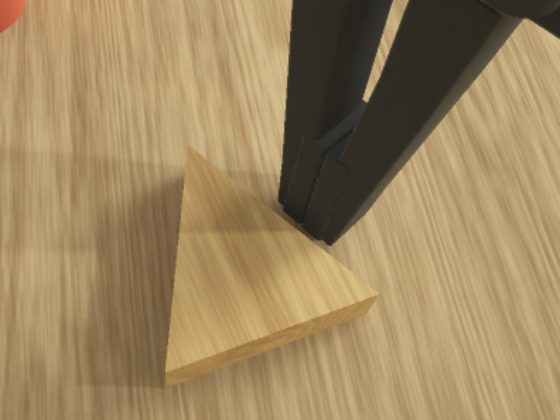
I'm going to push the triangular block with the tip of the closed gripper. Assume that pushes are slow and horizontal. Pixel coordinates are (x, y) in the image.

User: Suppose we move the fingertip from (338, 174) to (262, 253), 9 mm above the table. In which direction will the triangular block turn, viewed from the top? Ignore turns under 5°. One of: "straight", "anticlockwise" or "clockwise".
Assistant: straight
